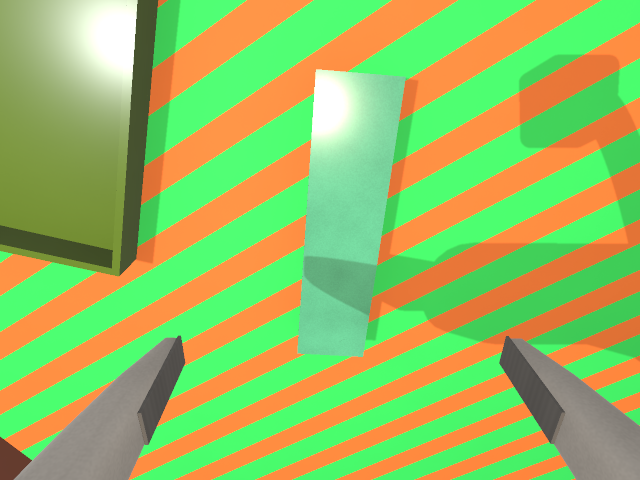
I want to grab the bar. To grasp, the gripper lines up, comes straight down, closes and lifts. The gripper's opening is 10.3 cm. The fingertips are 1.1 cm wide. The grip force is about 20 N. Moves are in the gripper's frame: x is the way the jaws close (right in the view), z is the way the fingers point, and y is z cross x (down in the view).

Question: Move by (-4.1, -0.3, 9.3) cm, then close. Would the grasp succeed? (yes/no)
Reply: no

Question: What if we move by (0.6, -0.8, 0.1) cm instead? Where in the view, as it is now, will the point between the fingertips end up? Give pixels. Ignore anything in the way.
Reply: (362, 327)

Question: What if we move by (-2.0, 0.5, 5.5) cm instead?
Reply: (292, 278)
